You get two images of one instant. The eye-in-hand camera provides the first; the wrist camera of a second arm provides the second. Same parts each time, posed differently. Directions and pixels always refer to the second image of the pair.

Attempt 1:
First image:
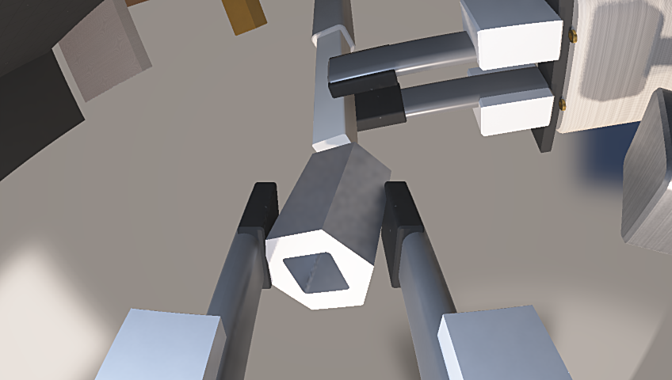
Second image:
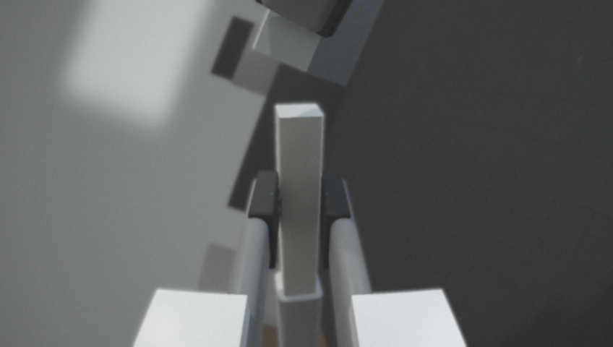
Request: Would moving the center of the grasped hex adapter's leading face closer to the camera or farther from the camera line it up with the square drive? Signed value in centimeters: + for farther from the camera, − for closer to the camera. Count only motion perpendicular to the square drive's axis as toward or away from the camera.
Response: 0.40

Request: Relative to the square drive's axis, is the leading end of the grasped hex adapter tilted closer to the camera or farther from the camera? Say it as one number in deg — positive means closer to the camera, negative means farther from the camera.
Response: 8

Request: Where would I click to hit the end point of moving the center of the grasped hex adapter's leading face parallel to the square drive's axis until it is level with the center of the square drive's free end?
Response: (296, 114)

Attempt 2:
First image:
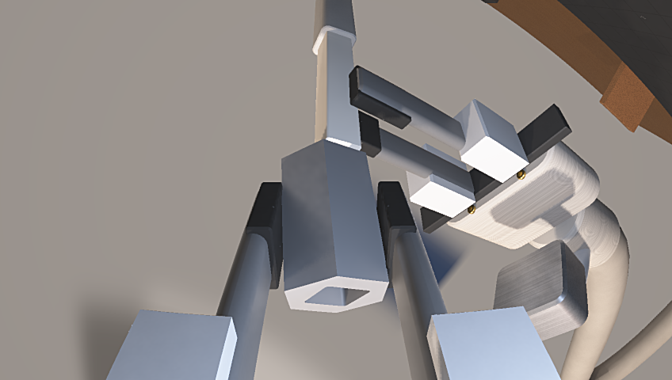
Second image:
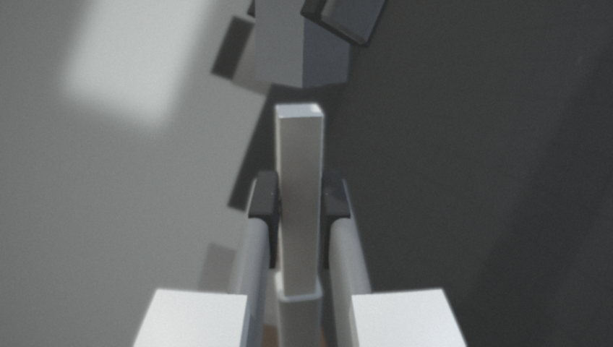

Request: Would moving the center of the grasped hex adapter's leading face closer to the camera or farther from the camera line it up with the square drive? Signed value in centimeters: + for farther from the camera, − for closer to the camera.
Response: -0.55

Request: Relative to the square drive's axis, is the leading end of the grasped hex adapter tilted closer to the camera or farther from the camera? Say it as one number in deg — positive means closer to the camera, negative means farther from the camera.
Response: -5

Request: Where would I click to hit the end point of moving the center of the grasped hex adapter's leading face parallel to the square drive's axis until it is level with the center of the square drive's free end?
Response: (300, 105)

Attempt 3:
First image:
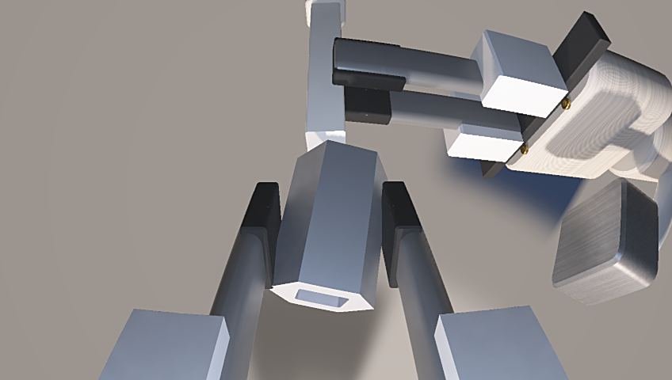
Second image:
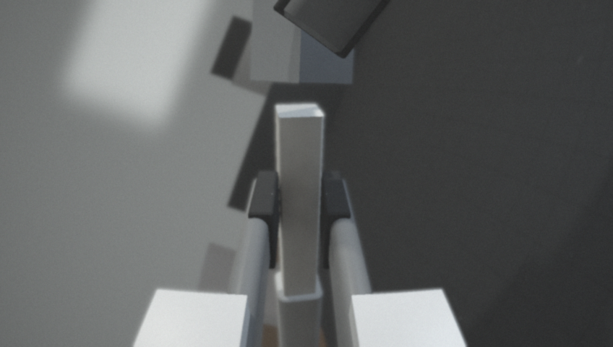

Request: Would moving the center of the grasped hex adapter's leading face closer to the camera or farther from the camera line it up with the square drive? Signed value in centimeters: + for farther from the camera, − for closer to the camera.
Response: 0.53

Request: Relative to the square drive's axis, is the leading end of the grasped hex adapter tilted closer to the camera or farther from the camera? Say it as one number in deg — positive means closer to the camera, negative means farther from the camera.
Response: 10

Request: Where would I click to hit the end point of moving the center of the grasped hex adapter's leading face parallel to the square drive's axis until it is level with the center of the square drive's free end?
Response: (301, 115)

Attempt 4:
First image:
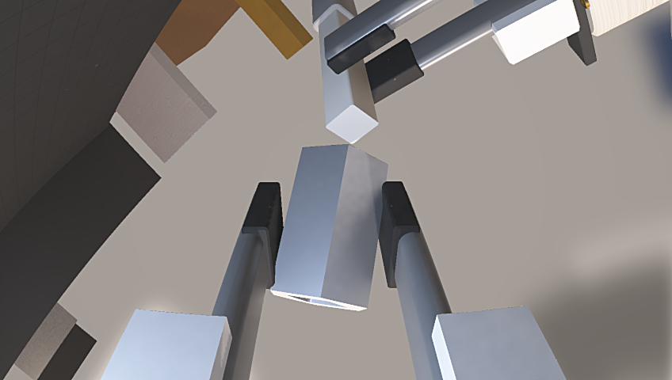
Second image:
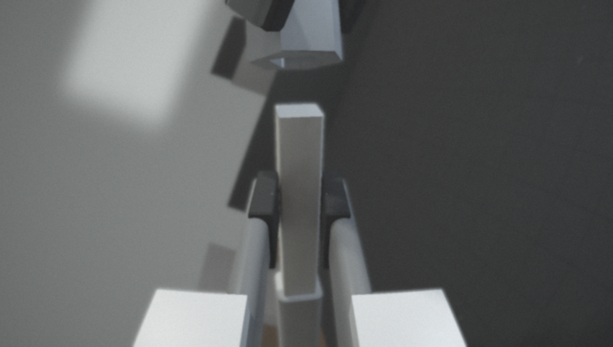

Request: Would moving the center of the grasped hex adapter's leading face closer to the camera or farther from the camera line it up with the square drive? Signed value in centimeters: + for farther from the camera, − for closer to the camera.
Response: -0.59

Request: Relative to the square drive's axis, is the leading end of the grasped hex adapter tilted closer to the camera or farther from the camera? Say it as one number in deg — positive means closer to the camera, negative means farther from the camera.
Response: 21

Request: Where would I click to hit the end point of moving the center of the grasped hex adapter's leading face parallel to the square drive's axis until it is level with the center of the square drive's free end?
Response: (296, 104)

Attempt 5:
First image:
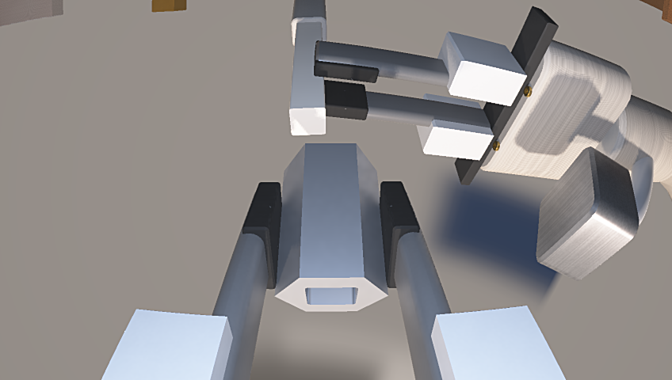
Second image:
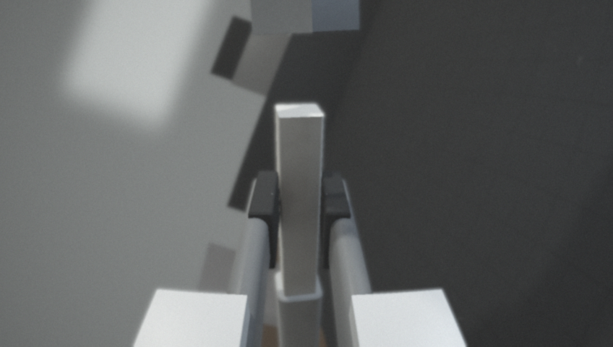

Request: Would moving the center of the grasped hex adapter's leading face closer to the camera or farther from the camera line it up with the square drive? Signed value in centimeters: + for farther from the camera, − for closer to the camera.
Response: 0.72

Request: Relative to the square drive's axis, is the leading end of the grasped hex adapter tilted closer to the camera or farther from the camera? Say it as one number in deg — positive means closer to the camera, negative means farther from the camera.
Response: 1

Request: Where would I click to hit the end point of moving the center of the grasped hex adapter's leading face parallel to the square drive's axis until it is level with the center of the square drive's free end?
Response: (301, 117)

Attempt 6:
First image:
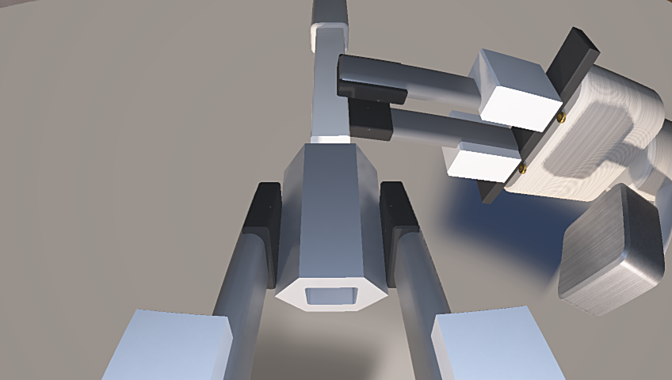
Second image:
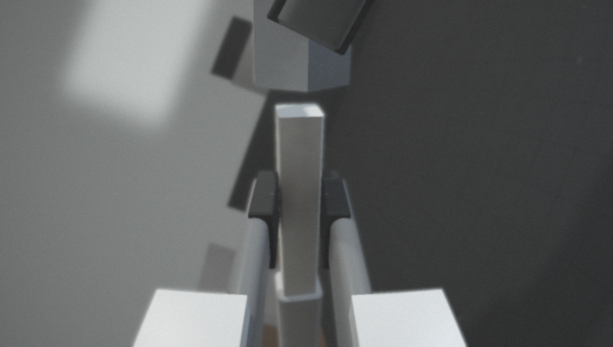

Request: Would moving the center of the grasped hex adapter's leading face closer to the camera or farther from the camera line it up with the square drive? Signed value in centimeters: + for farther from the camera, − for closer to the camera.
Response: 0.00

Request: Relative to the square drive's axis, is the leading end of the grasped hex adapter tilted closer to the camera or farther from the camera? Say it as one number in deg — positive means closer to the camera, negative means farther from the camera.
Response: 0

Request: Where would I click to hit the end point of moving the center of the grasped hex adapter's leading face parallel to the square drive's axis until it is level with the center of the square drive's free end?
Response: (298, 110)
